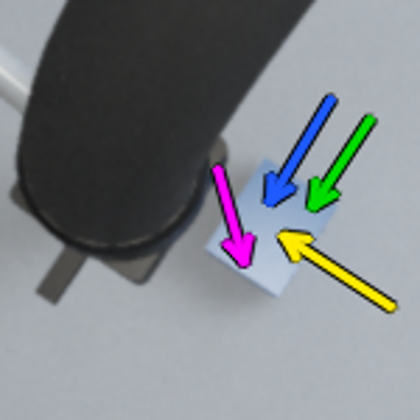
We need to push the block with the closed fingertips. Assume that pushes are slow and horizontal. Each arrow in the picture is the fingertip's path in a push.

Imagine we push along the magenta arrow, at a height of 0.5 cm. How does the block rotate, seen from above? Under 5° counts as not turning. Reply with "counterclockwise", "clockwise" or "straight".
counterclockwise
